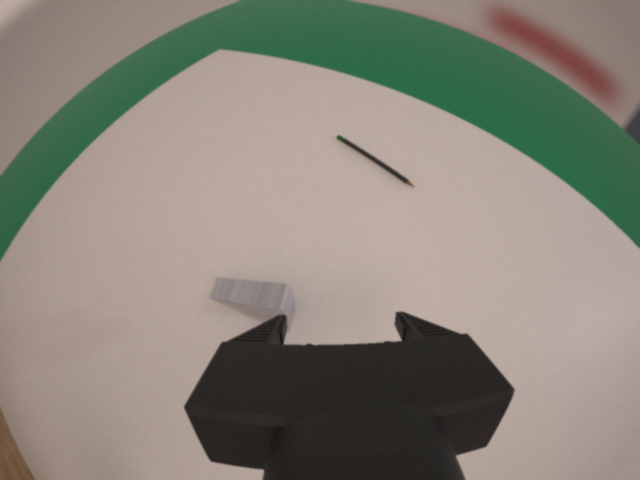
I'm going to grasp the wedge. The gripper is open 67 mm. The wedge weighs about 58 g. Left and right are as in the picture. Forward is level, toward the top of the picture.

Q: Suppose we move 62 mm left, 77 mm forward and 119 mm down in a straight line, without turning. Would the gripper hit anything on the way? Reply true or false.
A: true
